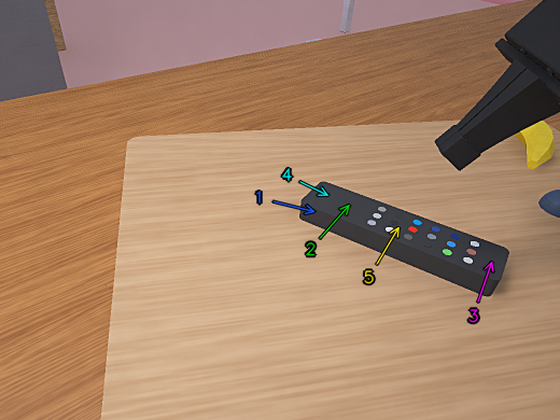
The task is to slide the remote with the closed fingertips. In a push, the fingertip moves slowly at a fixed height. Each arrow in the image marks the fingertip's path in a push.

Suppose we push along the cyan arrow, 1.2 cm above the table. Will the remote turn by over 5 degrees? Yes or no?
No
